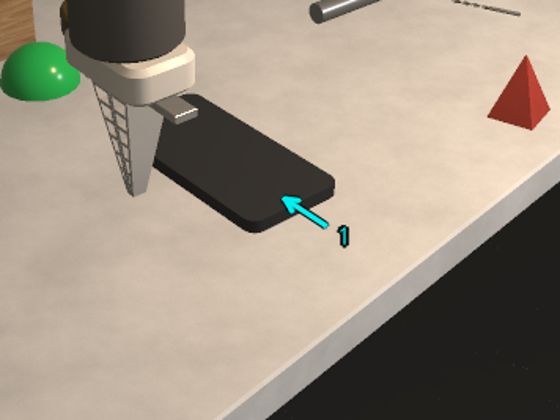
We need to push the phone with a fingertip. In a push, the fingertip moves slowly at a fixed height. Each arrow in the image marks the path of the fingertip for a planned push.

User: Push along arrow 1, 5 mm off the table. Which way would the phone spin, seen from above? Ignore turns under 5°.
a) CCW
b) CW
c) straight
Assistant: c
